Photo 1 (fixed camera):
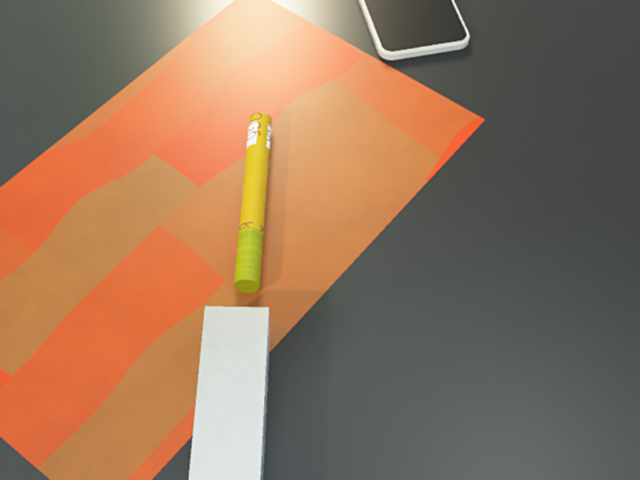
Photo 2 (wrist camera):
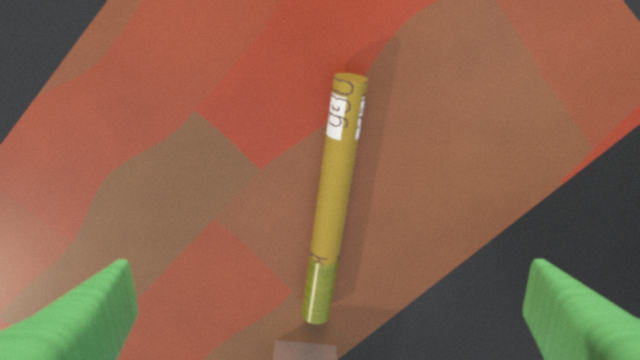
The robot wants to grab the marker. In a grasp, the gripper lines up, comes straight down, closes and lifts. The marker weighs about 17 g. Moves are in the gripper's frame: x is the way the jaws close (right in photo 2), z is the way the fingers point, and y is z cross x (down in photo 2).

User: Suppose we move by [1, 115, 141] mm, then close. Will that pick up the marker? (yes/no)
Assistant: yes

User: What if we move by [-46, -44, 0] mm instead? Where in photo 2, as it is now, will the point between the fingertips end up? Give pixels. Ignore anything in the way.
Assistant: [111, 115]

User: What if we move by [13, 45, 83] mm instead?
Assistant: [359, 255]

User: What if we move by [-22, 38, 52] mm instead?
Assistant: [269, 284]

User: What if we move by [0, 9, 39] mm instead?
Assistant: [329, 236]

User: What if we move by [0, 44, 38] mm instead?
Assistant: [329, 324]

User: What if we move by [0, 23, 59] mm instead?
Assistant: [329, 239]
